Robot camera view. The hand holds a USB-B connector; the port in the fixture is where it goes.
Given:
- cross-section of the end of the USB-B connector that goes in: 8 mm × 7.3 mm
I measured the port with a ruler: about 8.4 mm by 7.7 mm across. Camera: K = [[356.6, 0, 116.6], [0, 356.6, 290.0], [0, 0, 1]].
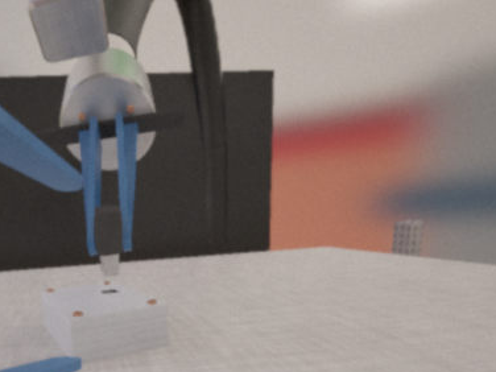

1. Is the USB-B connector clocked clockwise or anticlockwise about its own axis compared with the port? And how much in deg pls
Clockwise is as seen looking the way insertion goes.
Hard to tell from this view: somewhere between 22 degrees clockwise and 16 degrees anticlockwise. I'd look again from closer, or from another side.
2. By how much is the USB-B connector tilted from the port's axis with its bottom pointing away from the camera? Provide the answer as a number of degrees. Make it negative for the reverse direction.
19
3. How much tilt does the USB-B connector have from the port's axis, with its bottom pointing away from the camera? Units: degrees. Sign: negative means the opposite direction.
19
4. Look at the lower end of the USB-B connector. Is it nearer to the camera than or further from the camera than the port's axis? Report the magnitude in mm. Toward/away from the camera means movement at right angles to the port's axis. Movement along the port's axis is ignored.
Hard to tell from this view: probably between 54 mm nearer and 36 mm nearer. I'd look again from closer, or from another side.
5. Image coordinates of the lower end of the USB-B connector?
[109, 273]
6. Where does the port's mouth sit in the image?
[109, 291]
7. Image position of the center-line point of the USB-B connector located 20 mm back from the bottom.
[108, 235]
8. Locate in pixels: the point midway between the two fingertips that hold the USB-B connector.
[109, 248]
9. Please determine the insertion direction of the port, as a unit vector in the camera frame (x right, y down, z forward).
[0.06, 0.98, 0.20]
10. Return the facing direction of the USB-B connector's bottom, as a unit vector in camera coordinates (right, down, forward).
[0.01, 0.86, 0.51]
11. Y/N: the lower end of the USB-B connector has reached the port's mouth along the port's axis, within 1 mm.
no
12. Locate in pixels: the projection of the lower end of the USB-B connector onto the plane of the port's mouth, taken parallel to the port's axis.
[111, 309]
